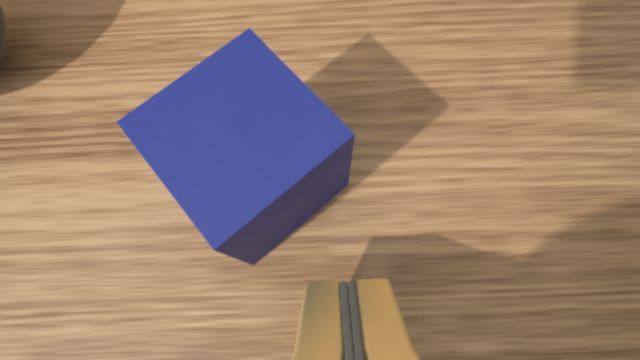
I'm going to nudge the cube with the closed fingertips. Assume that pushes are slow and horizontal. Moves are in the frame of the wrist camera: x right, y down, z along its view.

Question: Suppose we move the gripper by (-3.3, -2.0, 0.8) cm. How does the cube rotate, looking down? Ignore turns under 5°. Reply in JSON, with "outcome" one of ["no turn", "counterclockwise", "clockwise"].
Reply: {"outcome": "clockwise"}

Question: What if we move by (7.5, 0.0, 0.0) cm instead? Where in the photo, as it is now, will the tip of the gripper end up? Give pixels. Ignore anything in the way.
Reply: (601, 306)
